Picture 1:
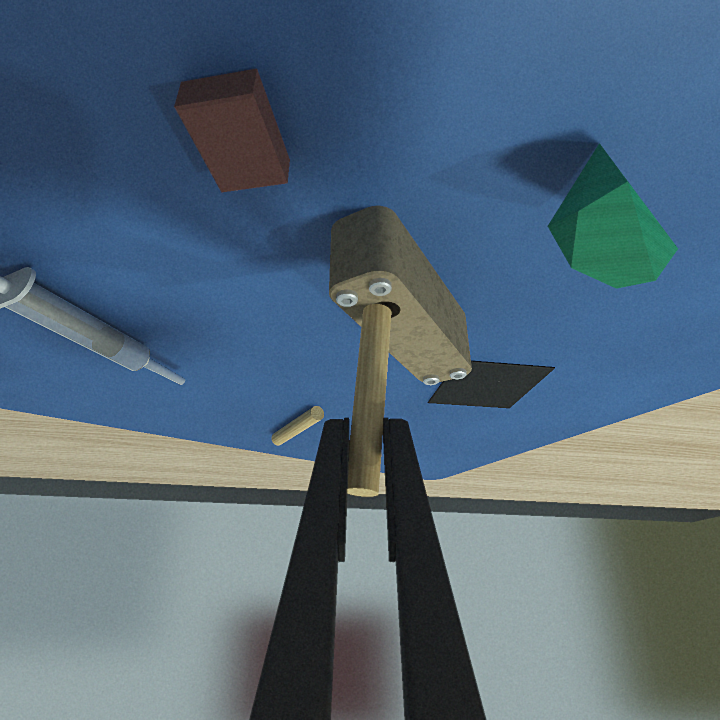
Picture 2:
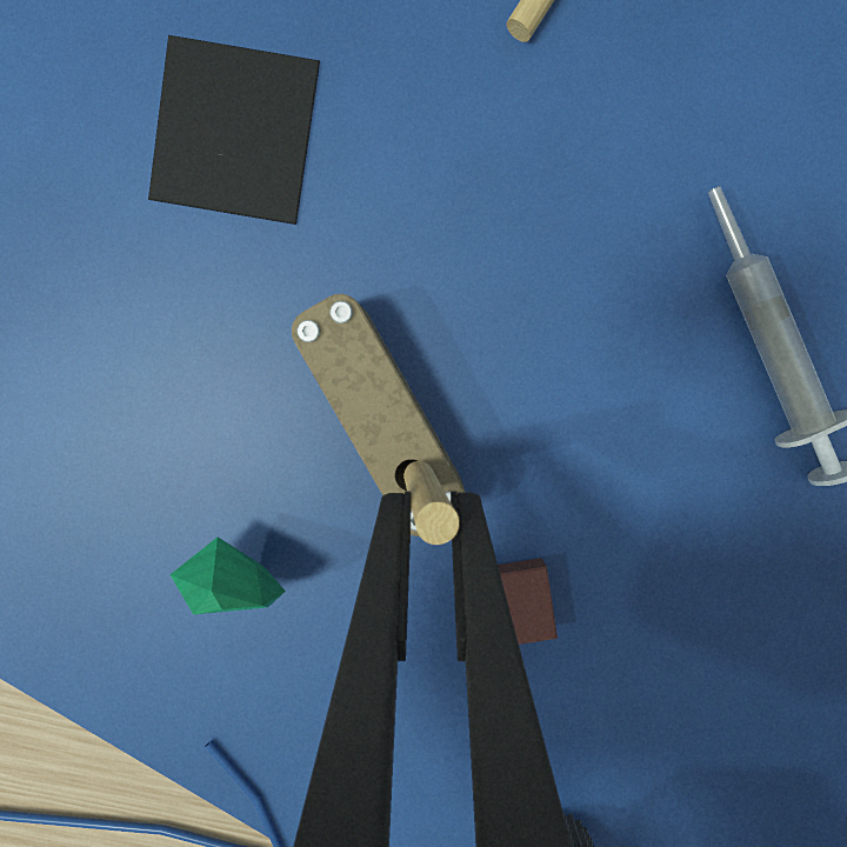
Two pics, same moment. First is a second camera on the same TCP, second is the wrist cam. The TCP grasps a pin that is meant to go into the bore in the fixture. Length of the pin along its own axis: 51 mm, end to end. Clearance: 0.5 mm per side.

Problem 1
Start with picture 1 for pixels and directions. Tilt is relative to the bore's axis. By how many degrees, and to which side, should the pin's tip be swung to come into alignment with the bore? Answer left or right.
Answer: 5 degrees, left
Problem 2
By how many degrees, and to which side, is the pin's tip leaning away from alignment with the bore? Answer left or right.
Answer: 5 degrees, right
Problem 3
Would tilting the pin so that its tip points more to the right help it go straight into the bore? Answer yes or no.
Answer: no
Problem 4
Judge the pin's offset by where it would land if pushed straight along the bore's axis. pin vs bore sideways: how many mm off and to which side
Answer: 2 mm, left
